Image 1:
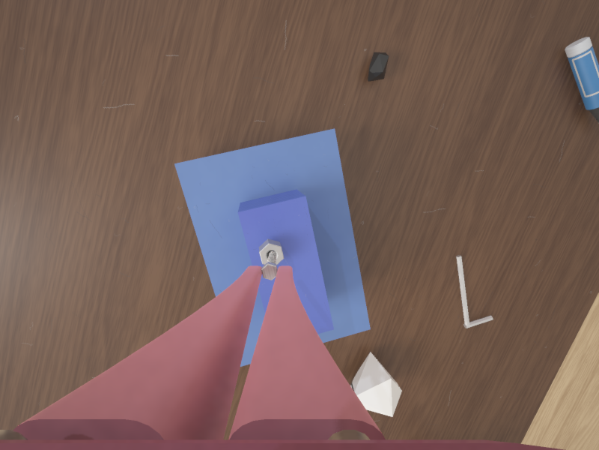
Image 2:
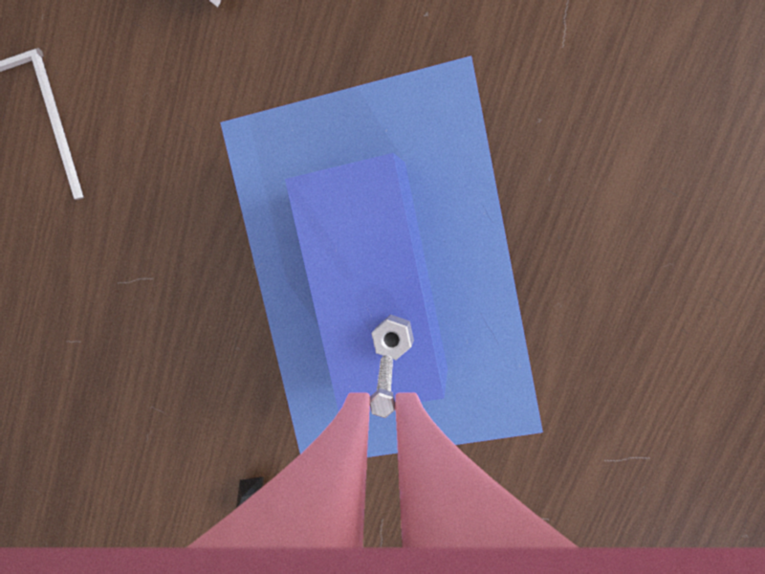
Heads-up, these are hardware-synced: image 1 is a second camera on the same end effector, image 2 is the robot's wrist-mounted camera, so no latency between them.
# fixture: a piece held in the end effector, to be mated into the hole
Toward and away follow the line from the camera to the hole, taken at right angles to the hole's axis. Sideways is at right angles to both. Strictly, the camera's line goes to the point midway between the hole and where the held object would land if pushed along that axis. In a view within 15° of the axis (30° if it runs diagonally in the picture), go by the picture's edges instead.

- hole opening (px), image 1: [271, 255]
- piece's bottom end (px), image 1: [272, 254]
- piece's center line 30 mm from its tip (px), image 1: [269, 270]
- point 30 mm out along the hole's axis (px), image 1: [275, 276]
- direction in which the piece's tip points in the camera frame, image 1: [-0.04, -0.12, 0.99]
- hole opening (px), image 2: [391, 340]
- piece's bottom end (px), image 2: [386, 360]
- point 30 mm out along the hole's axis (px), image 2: [376, 365]
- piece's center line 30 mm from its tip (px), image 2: [382, 402]
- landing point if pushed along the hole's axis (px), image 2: [391, 351]
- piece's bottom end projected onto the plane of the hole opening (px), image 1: [271, 248]

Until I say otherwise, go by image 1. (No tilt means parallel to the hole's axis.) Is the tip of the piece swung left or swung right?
It's swung right.

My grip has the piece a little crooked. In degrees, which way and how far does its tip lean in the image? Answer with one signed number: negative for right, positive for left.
-5°

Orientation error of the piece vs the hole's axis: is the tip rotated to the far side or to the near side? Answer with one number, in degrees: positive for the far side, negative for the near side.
6

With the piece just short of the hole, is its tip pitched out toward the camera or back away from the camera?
Back away from the camera

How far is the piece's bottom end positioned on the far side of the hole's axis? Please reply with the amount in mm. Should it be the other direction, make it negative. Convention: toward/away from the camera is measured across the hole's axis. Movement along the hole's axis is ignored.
-3.9
